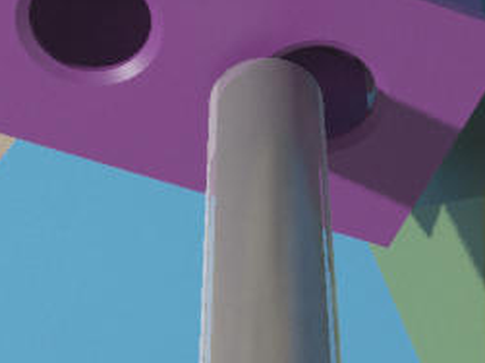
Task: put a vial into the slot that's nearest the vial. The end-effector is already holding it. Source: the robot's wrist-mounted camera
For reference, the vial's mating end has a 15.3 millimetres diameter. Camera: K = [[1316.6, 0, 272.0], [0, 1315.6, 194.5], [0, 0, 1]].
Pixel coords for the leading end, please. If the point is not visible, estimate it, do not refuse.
x=266, y=100
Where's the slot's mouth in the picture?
x=318, y=98
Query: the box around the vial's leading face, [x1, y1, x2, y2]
[215, 58, 317, 140]
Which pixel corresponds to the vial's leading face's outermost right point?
x=317, y=98
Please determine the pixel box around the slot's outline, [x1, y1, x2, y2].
[259, 49, 376, 145]
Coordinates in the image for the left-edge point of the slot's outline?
x=259, y=101
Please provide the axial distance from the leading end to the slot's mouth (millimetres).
1.9 mm
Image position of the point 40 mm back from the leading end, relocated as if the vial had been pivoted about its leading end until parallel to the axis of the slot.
x=269, y=310
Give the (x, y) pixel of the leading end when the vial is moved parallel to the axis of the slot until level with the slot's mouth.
x=266, y=92
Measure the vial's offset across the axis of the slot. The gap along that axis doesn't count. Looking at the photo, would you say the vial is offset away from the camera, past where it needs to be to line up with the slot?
No
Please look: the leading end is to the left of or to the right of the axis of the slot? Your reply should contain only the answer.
left
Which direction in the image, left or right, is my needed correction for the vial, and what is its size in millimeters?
Right, 7.1 mm
